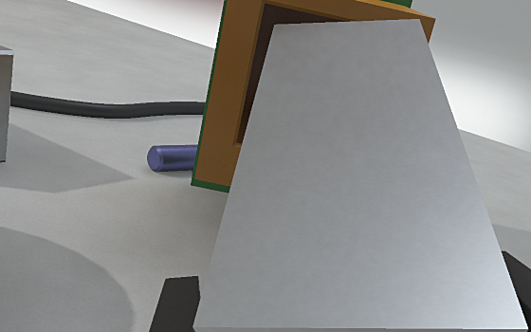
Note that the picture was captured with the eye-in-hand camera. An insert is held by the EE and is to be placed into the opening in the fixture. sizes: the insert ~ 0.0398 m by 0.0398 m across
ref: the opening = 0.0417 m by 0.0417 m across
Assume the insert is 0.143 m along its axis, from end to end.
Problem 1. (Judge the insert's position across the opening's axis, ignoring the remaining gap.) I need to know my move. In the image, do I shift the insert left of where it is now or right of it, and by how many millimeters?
Left of it, 7.7 mm

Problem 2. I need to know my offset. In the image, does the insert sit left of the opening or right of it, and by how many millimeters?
Right of it, 7.7 mm

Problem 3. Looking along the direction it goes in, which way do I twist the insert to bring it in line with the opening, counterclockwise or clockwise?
Twist it 15.0° clockwise.

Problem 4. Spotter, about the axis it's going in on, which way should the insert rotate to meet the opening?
Clockwise

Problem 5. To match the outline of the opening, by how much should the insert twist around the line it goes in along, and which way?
Clockwise, 15.0°.

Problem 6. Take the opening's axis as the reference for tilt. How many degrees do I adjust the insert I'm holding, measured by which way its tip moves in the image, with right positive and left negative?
-5.0°

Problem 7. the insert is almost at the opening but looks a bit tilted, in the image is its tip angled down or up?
its tip is angled up.

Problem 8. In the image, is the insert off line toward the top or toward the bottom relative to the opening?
Toward the top

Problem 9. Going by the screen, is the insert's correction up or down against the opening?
The correction is down on the screen.

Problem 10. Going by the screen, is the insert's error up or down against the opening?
The error is up on the screen.
